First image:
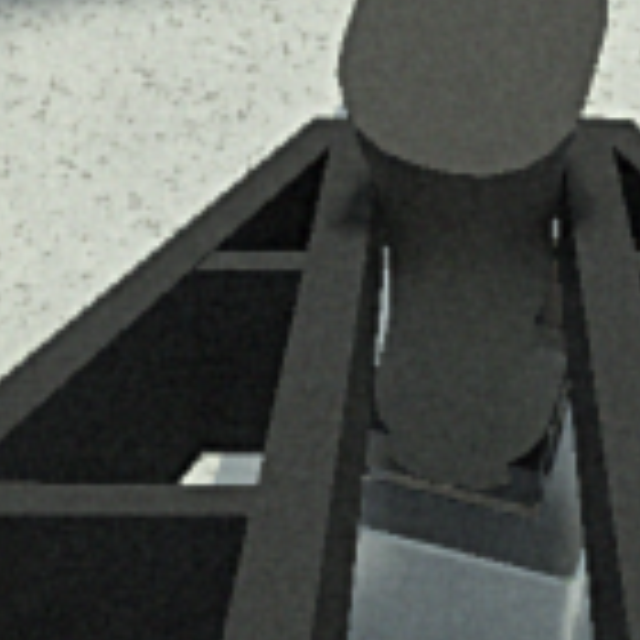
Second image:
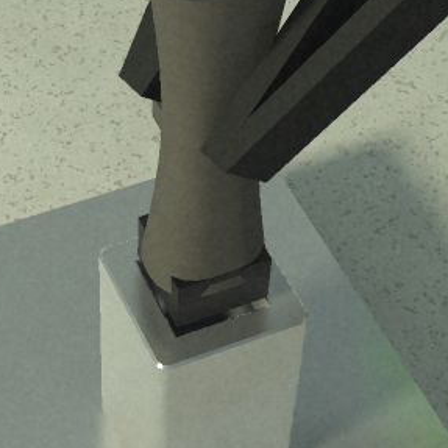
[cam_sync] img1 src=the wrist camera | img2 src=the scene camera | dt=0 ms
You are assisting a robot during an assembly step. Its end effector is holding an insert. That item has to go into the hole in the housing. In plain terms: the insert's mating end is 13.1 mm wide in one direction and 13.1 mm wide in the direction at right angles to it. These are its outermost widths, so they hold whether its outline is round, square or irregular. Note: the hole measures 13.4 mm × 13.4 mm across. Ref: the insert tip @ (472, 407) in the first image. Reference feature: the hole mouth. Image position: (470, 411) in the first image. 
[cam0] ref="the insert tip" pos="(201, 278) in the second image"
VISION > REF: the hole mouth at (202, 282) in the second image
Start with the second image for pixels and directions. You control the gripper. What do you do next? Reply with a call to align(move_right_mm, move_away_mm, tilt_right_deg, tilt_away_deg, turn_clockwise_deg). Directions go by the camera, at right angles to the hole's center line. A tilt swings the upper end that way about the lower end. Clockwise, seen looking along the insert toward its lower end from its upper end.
align(0.1, -0.1, 0, 0, 0)
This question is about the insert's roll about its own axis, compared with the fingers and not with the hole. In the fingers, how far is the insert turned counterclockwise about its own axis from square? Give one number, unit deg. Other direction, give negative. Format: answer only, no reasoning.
-14.9
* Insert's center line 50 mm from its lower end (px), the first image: (473, 85)
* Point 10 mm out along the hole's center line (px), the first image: (470, 361)
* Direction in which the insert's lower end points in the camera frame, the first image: [0.00, 0.43, 0.90]
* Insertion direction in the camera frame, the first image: [0.00, 0.42, 0.91]
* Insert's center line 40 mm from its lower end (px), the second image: (214, 60)
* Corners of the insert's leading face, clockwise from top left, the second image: (140, 258), (224, 231), (264, 298), (178, 327)
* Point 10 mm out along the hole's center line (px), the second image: (205, 234)
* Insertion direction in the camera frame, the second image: [-0.01, 0.67, 0.74]
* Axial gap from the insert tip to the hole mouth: 0.1 cm
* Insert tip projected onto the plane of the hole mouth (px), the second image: (201, 282)
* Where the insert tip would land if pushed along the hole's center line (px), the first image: (472, 411)
